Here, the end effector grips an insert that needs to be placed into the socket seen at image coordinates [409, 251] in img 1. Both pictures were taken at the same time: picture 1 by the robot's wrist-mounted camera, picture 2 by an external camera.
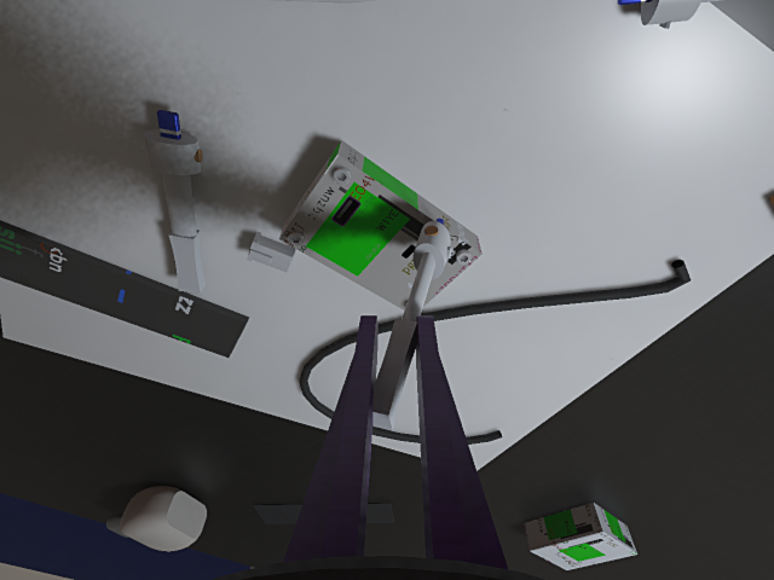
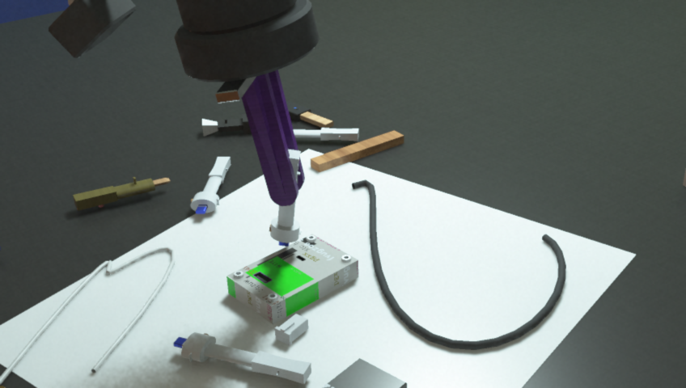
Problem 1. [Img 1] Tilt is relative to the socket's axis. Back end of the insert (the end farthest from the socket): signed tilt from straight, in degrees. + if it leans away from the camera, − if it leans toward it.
9°
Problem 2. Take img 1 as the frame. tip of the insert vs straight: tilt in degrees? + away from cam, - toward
-9°
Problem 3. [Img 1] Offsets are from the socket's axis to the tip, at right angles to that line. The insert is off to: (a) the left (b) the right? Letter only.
b
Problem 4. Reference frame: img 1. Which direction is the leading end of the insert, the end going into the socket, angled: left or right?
right
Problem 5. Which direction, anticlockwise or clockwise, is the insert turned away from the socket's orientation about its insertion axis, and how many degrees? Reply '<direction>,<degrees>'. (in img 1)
anticlockwise,42
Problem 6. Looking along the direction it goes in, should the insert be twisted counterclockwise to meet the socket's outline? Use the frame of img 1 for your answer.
No.
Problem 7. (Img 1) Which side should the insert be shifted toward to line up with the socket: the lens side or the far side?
the far side
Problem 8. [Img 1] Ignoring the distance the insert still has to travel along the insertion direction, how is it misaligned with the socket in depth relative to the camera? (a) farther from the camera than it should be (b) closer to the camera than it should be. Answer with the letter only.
b
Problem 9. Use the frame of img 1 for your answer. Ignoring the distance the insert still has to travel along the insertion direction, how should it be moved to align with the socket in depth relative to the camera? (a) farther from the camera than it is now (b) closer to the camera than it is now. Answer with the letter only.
a
